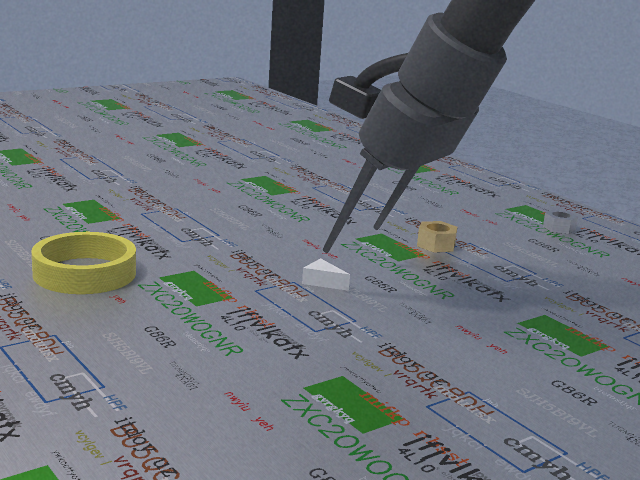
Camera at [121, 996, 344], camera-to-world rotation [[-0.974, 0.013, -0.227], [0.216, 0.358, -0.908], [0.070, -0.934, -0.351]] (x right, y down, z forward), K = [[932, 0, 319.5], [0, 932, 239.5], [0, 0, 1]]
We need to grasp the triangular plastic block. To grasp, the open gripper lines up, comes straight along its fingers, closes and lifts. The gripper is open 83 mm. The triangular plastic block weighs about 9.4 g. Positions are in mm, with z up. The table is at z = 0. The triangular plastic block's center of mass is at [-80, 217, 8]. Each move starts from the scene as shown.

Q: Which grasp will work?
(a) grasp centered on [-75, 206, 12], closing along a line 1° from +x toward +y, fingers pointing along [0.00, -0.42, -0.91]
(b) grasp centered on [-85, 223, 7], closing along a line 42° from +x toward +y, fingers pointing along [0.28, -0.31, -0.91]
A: (b)
